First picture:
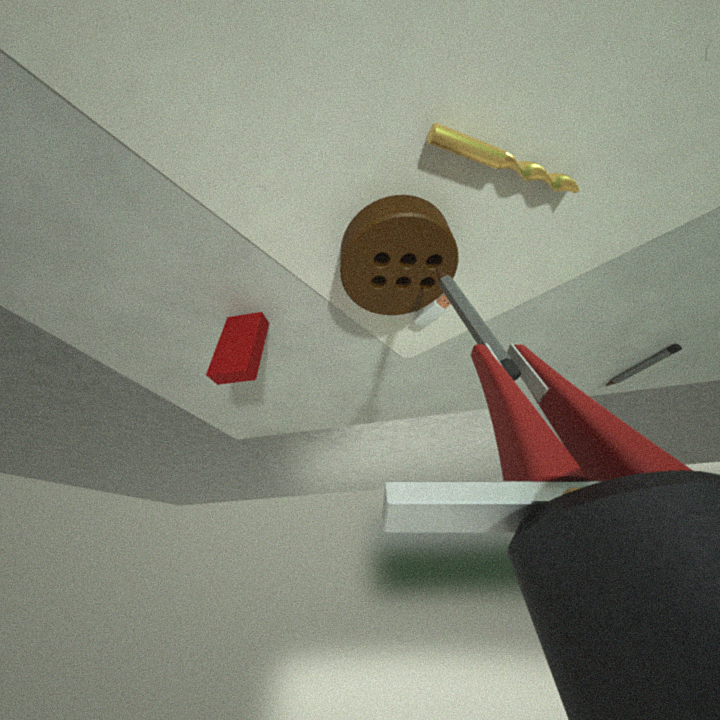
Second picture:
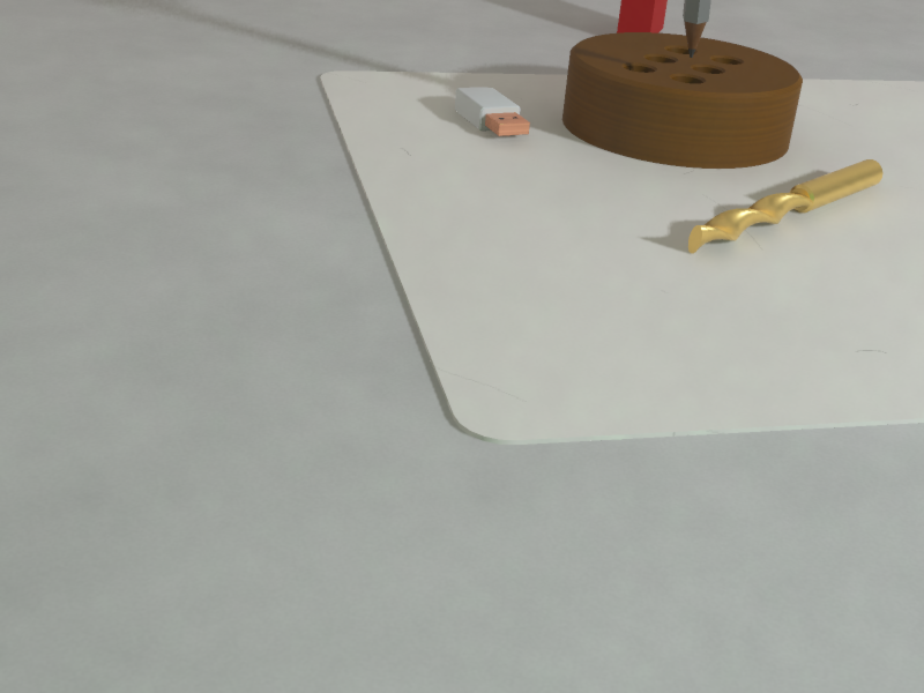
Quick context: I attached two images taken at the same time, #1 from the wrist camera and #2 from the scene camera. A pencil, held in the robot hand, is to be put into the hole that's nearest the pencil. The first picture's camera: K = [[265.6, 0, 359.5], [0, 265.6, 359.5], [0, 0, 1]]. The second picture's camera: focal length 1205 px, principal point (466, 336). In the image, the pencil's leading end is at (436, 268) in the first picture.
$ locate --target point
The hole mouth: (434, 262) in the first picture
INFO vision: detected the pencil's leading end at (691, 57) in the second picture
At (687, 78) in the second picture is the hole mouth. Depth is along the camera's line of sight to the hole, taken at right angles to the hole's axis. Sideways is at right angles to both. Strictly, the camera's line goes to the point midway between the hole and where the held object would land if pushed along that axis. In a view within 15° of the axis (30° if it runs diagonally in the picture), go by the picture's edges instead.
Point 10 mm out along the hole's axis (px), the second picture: (692, 50)
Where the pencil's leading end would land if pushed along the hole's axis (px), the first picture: (434, 262)
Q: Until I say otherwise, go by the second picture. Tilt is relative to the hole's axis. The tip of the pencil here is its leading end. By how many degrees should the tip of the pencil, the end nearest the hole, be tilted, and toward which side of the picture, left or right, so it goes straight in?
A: 3° to the left
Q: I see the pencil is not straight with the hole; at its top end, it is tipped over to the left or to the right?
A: It is tipped to the left.
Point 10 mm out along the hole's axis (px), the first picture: (437, 270)
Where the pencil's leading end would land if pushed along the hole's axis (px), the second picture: (687, 78)
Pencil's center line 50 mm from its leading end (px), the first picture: (471, 318)
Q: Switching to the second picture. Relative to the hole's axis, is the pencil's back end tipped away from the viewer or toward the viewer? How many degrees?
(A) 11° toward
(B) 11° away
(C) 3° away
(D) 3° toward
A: A
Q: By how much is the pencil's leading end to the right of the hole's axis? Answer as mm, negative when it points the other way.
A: 0.0
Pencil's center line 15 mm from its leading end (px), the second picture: (695, 15)
